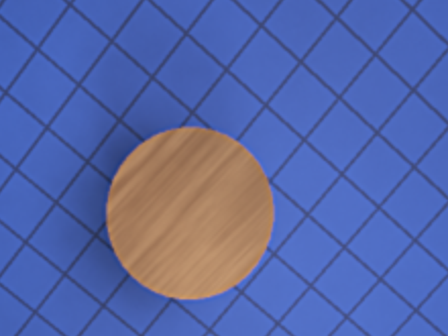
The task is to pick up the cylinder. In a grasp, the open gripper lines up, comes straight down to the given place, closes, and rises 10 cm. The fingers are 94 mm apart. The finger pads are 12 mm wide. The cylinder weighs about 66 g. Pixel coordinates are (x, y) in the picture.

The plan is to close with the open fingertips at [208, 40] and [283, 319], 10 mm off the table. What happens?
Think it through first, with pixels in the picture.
Way in: clear.
The fingers overlap it by 59 mm from their tips.
They only catch its edge, so the first finger pushes it aside.
Answer: A finger catches its edge, and pushes it aside.
